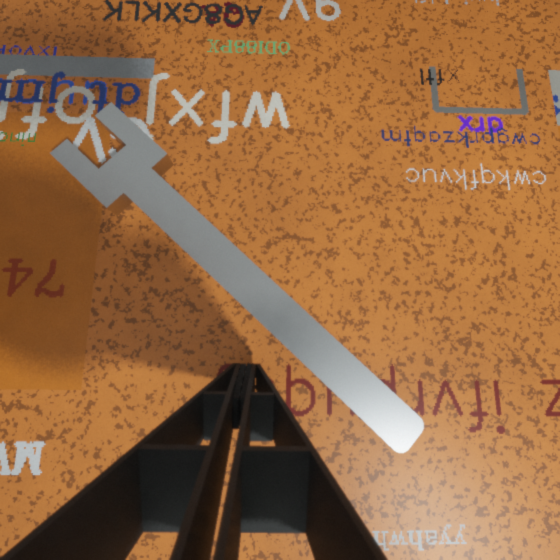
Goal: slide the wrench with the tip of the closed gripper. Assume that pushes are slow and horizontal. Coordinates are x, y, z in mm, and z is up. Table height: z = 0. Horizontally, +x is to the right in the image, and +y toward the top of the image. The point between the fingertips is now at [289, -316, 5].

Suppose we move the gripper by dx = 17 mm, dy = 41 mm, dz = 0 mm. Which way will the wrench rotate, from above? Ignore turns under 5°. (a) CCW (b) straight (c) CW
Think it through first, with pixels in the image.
The push goes from [246, 376] to [286, 278].
In the image, it goes mostly up.
The center of mass is at [221, 260].
The push's line passes right of the center of mass.
Pushing up, right of the center of mass, turns it counterclockwise.
Answer: a
